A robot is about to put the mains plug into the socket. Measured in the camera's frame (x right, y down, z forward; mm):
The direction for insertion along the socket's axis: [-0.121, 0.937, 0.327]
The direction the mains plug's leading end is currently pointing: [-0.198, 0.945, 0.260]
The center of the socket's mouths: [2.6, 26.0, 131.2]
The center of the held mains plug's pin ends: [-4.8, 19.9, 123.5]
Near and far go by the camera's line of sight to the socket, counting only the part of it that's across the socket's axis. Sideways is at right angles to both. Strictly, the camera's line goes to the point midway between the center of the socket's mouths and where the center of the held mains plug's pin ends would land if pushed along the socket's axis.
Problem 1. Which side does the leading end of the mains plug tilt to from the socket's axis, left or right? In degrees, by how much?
4° left
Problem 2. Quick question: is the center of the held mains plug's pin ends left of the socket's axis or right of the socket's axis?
Left
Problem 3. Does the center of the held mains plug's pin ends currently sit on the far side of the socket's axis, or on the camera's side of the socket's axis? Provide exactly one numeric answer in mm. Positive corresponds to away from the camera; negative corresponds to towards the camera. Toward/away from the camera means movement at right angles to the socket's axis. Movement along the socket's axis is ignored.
-5.8
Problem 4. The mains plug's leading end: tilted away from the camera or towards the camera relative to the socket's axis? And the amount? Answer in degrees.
4° towards
